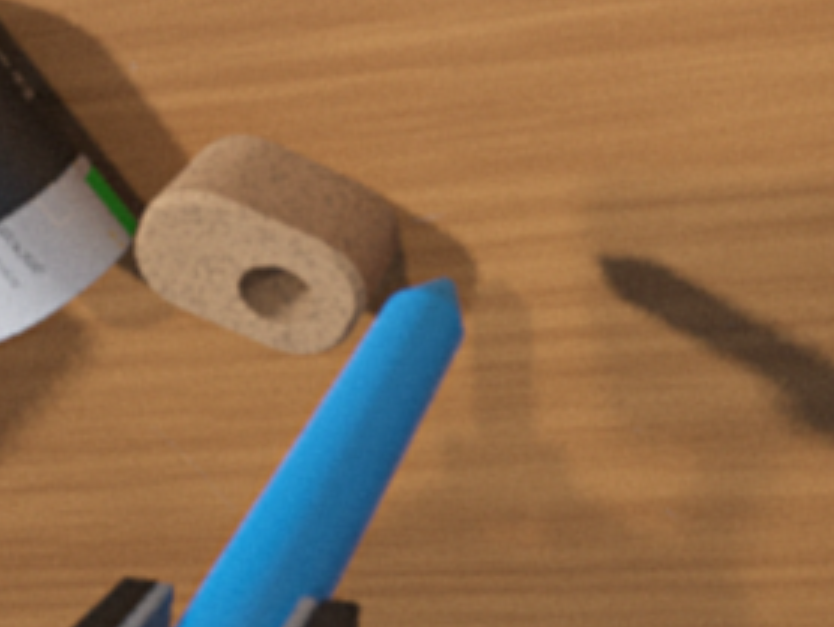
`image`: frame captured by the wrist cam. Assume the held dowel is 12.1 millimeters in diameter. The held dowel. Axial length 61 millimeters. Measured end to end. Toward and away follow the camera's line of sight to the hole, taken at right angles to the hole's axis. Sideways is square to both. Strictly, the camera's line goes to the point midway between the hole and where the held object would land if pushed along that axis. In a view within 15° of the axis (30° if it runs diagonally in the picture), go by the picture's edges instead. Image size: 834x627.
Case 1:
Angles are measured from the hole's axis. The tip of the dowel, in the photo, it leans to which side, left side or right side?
right
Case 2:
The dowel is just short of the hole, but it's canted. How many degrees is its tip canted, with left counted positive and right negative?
-6°
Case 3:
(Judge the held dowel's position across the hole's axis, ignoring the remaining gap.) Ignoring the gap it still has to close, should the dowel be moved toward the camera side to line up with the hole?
No
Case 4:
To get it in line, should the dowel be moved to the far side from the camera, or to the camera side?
To the far side from the camera, 24.4 mm.
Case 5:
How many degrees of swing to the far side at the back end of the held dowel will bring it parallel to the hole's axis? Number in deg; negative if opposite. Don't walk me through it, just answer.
1
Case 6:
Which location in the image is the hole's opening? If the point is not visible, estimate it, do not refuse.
(276, 295)
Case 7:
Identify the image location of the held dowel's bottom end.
(446, 286)
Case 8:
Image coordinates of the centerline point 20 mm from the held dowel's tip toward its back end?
(378, 403)
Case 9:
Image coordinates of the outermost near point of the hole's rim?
(289, 270)
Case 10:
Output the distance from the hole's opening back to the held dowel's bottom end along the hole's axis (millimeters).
5.1
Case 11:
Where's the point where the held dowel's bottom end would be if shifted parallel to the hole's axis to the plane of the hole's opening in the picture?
(457, 260)
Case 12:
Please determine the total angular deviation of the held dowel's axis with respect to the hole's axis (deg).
6
